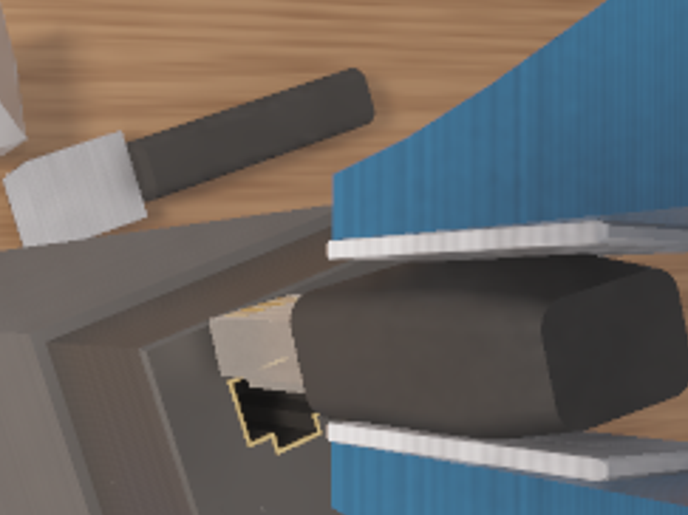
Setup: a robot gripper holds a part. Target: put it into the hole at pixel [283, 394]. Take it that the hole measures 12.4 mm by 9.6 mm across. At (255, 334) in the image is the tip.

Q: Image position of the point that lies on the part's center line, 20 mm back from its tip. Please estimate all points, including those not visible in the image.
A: (410, 340)

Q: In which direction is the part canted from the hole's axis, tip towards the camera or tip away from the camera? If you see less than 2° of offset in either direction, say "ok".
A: ok

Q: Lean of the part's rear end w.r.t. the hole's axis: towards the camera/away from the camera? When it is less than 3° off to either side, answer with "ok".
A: ok

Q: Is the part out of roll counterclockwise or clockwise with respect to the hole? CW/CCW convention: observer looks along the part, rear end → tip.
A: Clockwise

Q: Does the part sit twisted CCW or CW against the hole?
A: It sits twisted 6° CW.

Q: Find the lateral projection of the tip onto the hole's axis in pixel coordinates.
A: (290, 394)

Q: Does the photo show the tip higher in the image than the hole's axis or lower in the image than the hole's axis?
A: Higher

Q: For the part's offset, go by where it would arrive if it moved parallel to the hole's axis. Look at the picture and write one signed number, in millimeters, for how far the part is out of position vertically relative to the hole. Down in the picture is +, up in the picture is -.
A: -6.6 mm

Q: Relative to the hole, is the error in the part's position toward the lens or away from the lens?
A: Toward the lens

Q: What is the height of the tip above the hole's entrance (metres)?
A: 0.0011

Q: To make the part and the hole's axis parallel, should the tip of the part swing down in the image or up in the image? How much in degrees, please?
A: 0°

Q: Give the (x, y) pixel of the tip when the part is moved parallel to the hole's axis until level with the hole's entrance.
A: (248, 334)
